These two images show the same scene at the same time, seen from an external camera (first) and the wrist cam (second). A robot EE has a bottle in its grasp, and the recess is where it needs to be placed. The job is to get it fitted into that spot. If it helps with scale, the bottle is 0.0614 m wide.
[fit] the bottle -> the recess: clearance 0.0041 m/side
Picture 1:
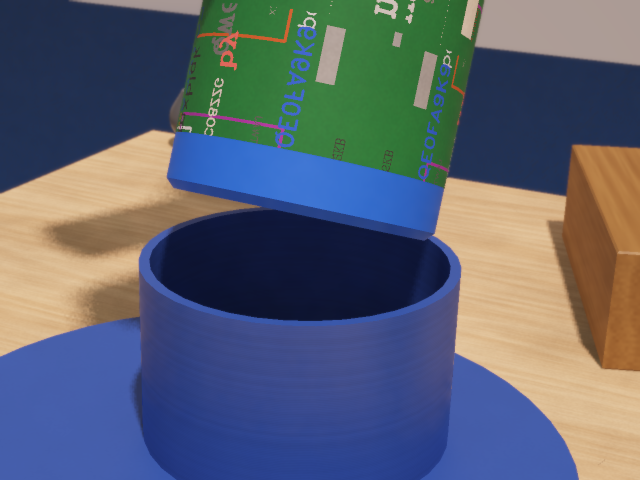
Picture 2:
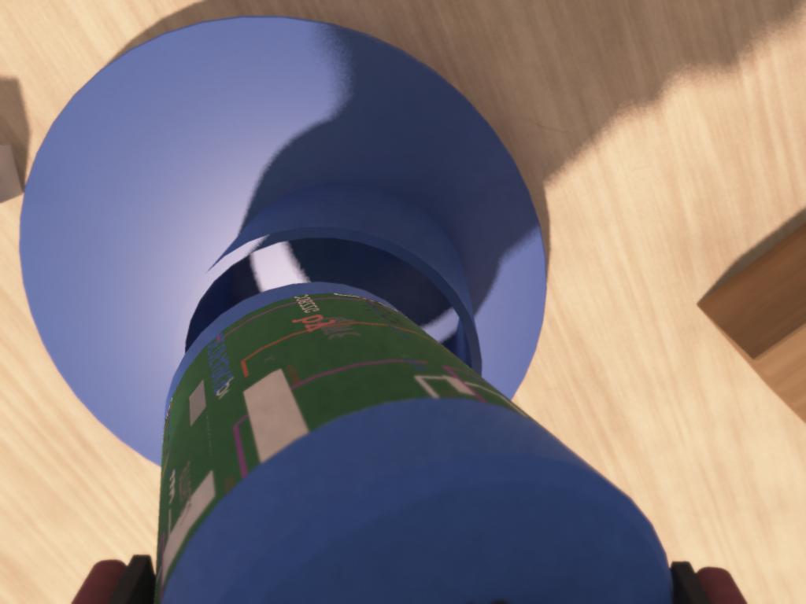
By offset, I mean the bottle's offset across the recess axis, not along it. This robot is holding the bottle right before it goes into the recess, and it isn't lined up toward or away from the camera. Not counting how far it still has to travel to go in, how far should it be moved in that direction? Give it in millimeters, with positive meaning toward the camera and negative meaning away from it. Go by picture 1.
-4 mm
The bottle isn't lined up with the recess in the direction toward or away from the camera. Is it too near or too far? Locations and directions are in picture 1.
Too near
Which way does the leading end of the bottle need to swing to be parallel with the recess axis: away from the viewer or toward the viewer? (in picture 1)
away
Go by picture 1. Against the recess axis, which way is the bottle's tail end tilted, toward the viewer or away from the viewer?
away
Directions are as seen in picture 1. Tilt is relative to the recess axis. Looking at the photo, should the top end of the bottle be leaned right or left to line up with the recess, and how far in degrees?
Left, 10°
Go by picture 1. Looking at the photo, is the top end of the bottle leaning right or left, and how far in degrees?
Right, 10°
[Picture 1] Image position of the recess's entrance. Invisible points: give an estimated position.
(300, 258)
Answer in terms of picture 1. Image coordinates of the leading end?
(299, 214)
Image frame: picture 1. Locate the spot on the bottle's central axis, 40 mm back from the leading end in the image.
(335, 39)
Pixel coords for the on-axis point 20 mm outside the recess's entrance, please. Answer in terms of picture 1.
(302, 176)
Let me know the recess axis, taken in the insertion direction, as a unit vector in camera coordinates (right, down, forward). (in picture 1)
[-0.03, 0.93, 0.36]
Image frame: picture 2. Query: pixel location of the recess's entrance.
(328, 374)
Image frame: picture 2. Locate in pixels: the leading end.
(309, 412)
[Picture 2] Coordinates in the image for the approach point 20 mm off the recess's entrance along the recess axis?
(316, 422)
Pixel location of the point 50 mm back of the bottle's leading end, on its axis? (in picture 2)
(372, 546)
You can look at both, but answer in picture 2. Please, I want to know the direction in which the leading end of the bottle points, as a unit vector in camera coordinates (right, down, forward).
[-0.33, -0.25, 0.91]
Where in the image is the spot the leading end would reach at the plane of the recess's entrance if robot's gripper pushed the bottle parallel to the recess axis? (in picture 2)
(316, 383)
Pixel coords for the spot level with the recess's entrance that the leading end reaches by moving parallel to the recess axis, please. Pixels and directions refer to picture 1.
(297, 264)
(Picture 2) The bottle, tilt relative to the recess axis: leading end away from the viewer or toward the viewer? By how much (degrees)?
away, 14°
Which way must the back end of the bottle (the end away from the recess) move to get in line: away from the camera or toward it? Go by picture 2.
Away from the camera
